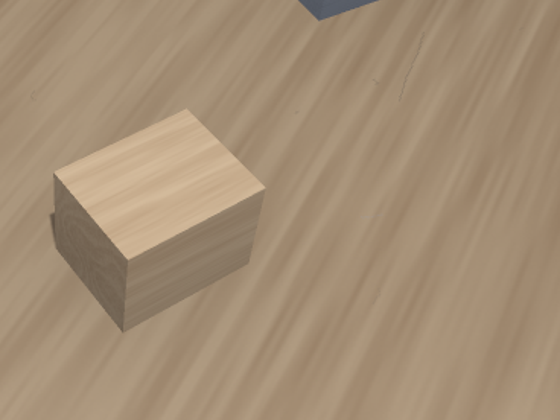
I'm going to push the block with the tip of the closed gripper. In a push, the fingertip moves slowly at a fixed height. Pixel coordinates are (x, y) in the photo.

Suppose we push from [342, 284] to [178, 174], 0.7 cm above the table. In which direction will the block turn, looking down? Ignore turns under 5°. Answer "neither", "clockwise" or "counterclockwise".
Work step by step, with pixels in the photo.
In the photo, it goes mostly left.
The center of mass is at [155, 219]. Projected to the push's height, it's at [153, 237].
The push's line passes above the center of mass.
Pushing left, above the center of mass, turns it counterclockwise.
Answer: counterclockwise
